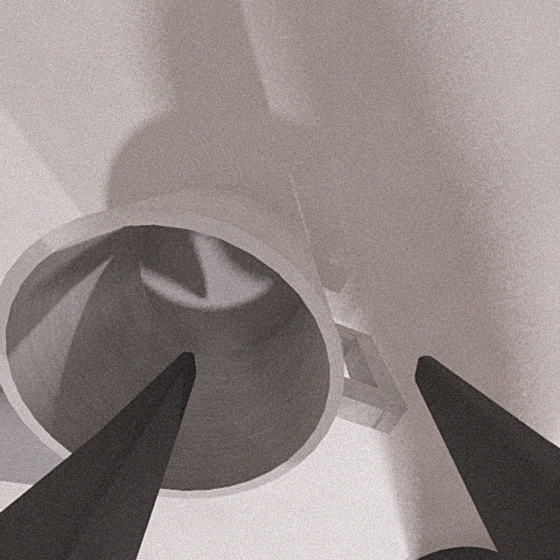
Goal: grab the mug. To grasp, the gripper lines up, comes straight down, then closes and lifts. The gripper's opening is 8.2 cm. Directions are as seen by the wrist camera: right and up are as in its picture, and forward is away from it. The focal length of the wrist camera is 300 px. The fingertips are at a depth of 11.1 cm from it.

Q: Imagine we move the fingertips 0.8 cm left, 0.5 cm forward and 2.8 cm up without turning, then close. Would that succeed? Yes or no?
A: Yes

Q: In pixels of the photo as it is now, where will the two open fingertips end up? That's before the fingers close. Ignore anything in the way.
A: (178, 287) and (390, 291)
